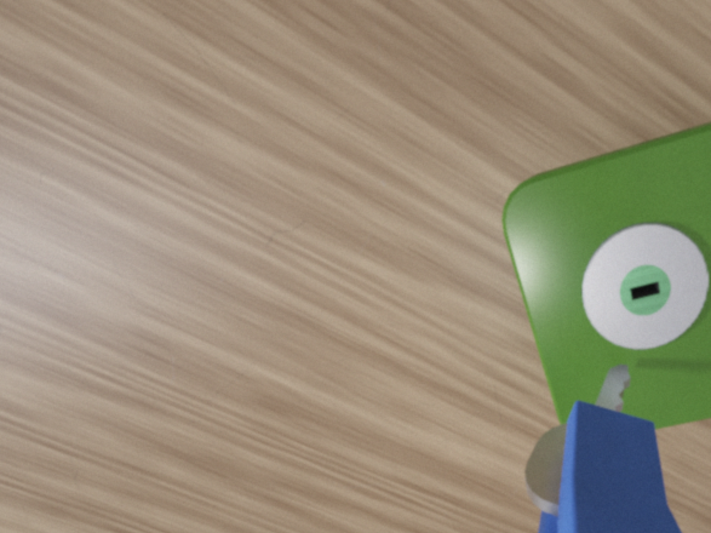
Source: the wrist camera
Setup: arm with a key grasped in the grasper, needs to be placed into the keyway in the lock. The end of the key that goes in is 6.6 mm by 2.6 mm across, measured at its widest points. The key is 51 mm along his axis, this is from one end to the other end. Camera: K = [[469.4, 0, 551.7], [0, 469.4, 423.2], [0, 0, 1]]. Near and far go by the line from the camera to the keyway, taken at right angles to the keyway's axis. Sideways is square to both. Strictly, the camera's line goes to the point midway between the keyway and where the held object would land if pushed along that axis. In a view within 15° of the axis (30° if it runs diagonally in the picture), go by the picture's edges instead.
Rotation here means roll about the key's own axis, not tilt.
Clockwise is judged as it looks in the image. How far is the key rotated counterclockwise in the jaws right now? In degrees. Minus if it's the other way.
+17
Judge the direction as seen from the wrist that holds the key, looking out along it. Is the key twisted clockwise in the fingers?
No
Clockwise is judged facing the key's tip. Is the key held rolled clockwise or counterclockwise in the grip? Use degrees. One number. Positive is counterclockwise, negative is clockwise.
-17
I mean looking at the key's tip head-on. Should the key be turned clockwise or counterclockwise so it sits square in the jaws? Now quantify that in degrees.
17° counterclockwise
